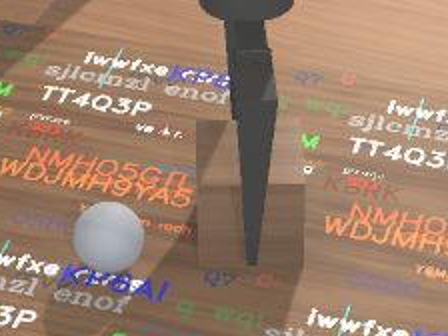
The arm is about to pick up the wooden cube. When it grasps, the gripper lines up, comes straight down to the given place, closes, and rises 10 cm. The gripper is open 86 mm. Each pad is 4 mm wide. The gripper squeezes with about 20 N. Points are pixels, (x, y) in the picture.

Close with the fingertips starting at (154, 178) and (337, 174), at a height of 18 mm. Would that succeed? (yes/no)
yes
